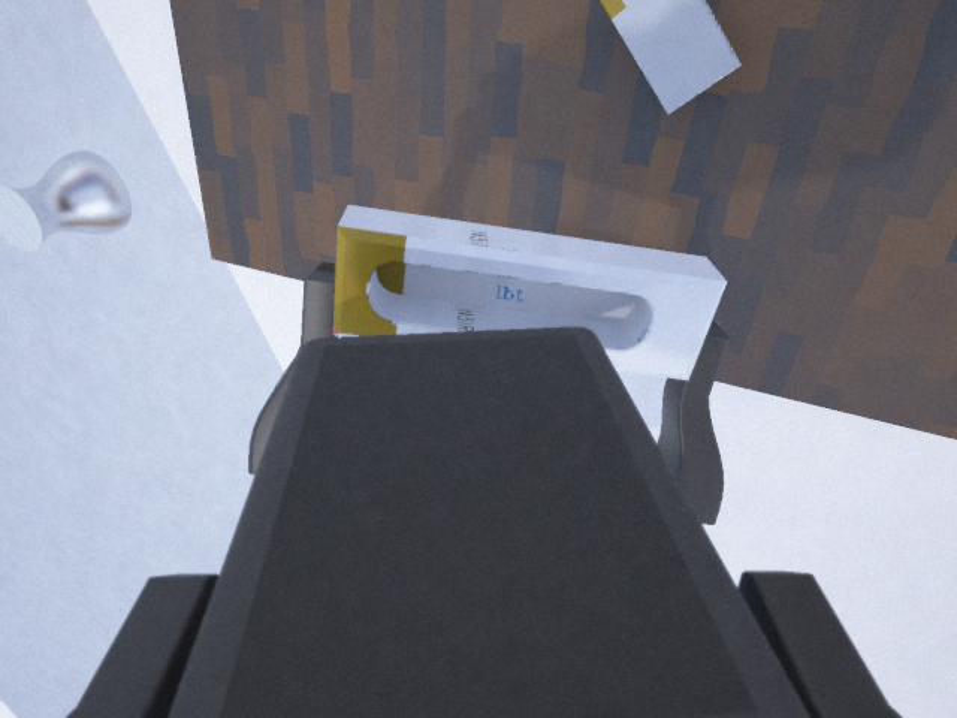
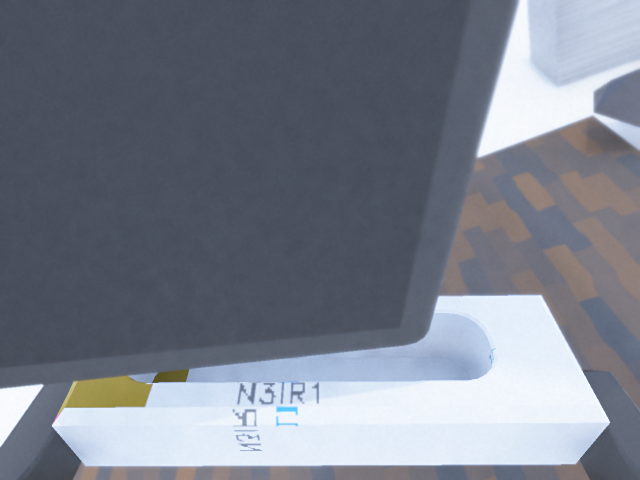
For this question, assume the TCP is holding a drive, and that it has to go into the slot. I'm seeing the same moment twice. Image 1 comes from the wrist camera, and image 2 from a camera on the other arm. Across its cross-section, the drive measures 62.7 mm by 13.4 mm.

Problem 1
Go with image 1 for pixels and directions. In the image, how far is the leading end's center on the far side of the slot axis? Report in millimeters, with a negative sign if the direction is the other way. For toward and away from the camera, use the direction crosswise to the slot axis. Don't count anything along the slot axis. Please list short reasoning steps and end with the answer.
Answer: Image 1: leading end at (450, 358), slot at (512, 308)
Image 2: leading end at (215, 333), slot at (307, 343)
Let g be the gap along the axis, d the offset away from image 1's camera, and s the offset to the right in image 1
s ≈ -13.8 mm
In image 1 it looks 8.3 mm out along the axis: 0.45 g + 0.89 d + 0.1 s = 8.3
In image 2 it looks 2.3 mm out along the axis: 0.6 g - 0.79 d + 0.11 s = 2.3
Solving: g = 12.4 mm, d = 4.6 mm
Final answer: 4.6
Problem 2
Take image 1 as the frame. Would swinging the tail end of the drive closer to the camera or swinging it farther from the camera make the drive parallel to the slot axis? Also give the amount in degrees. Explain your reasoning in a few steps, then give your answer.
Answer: Leading end at (450, 358)
50 mm back along its center line: (466, 524)
If it were straight, that would be at (444, 538)
The difference has a component of 11.8 px closer to the camera
At about 5.06 px/mm, that's 11.8 / 5.06 = 2.3 mm
Its tail end leans asin(2.3 / 50) = 3° that way, so its leading end points farther from the camera
Final answer: 3° farther
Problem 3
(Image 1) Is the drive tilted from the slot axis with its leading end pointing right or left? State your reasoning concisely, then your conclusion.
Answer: Leading end at (450, 358)
50 mm back along its center line: (466, 524)
If it were straight, that would be at (444, 538)
The difference has a component of 22.8 px right
At about 7.04 px/mm, that's 22.8 / 7.04 = 3.2 mm
Its tail end leans asin(3.2 / 50) = 4° that way, so its leading end points left
Final answer: Left
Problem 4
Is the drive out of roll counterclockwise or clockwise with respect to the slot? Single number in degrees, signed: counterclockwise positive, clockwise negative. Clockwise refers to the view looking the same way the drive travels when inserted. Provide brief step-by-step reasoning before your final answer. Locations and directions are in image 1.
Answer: Across its leading end, its midline runs from (305, 365) to (592, 351)
Matched to the slot, that would run from (303, 343) to (589, 372)
So it's rolled about 9° counterclockwise
Final answer: 9
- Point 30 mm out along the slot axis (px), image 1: (523, 382)
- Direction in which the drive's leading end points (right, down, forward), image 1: [-0.08, -0.48, 0.87]
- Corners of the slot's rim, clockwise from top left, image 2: (140, 314), (478, 311), (503, 378), (112, 381)
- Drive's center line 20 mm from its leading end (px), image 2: (197, 215)
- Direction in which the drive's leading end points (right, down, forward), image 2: [-0.03, 0.80, 0.59]
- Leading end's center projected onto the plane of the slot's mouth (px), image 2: (228, 381)
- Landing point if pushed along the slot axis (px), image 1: (451, 330)
